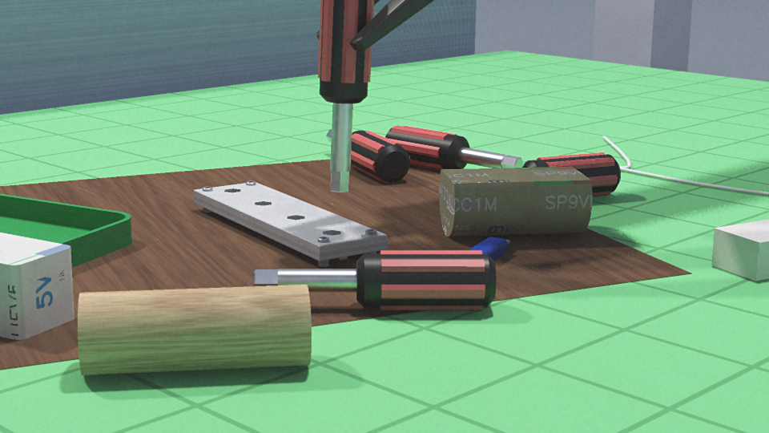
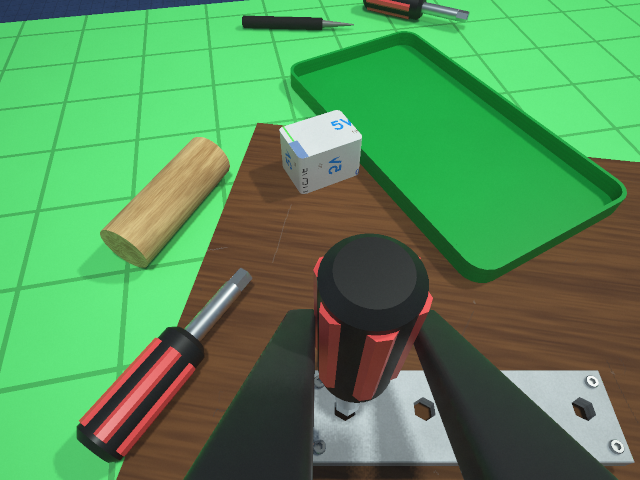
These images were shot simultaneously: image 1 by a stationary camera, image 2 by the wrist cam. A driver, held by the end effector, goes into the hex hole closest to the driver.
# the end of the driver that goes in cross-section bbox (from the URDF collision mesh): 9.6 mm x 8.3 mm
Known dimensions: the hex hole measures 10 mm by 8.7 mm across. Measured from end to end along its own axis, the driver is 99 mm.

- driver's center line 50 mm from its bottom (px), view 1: (343, 84)
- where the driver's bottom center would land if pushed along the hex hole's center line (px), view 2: (344, 418)
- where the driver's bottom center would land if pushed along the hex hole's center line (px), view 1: (339, 231)

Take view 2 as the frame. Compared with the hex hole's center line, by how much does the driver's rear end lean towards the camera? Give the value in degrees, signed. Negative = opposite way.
2.7
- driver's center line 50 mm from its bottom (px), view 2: (356, 358)

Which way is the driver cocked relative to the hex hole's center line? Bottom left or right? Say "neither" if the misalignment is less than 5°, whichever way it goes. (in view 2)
neither

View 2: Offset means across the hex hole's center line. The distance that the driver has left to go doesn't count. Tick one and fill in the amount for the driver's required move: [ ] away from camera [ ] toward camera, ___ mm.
Away from camera, 3.8 mm

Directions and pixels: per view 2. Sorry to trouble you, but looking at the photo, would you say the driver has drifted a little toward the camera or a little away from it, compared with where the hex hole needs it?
toward
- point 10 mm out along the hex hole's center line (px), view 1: (332, 212)
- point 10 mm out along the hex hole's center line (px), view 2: (345, 401)
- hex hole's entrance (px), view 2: (344, 408)
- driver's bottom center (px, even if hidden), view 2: (346, 403)
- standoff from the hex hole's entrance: 19.9 mm
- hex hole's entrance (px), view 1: (332, 232)
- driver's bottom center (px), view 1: (339, 190)
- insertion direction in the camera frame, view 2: [0.00, 0.61, 0.79]

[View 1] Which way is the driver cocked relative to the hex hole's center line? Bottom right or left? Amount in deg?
left, 2.3°

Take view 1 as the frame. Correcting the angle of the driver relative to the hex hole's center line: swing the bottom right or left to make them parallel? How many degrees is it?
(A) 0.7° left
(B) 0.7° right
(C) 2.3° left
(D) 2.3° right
D
